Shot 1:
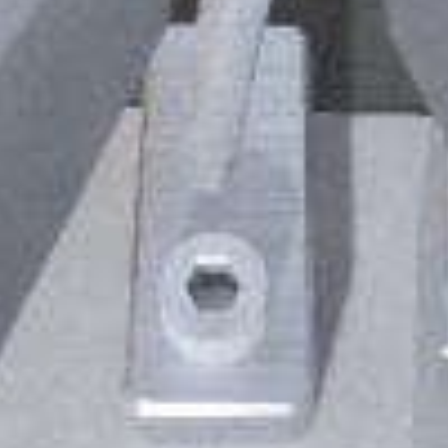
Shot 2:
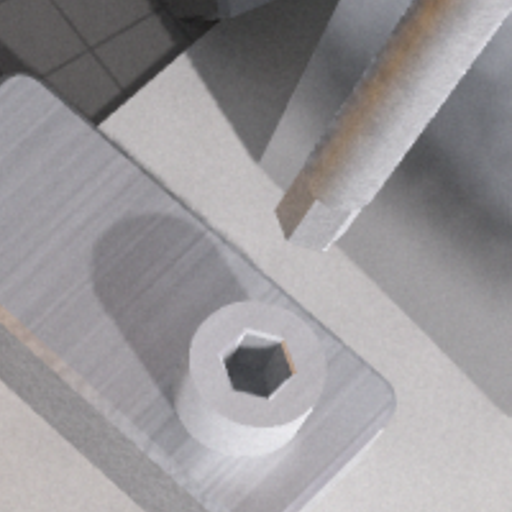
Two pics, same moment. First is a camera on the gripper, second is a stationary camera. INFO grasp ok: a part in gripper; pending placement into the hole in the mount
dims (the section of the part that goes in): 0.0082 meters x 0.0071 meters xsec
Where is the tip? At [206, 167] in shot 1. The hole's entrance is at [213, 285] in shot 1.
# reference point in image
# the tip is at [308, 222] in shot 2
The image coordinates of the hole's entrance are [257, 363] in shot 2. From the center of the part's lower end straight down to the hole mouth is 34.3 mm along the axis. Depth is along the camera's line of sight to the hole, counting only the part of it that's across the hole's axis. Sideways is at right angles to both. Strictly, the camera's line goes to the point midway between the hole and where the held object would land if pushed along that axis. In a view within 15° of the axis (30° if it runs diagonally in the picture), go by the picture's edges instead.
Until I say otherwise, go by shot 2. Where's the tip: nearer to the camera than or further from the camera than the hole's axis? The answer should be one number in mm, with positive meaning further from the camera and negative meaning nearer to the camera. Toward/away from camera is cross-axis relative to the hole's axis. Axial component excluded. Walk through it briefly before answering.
Shot 2: tip at [308, 222], hole at [257, 363]
Shot 1: tip at [206, 167], hole at [213, 285]
Let g be the gap along the axis, d the offset away from shot 2's camera, and s the offset to the right in shot 2
s ≈ -3.0 mm
In shot 2 it looks 16.2 mm out along the axis: 0.46 g + 0.89 d + 0.01 s = 16.2
In shot 1 it looks 0.3 mm across the axis (right is positive): 0.99 d + 0.15 s = 0.3
Solving: g = 33.8 mm, d = 0.8 mm
So: 0.8
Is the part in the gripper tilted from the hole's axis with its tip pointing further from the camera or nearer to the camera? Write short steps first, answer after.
If it were straight, the part would be seen about 30° from end-on
It's seen about 36° from end-on
Its back end leans 36 - 30 = 6° further from the camera, so its tip points nearer to the camera
So: Nearer
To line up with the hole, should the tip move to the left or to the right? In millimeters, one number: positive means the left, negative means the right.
-3.0
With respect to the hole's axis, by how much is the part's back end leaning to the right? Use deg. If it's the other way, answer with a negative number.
3
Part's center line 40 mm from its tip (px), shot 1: [229, 32]
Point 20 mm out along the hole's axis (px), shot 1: [209, 231]
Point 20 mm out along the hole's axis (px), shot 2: [297, 295]
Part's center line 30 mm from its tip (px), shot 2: [410, 76]
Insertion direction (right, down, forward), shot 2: [-0.03, 0.33, 0.94]
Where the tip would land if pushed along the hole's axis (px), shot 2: [238, 347]
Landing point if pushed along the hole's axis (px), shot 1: [213, 265]
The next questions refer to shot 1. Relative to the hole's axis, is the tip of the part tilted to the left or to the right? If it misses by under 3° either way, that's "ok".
Left
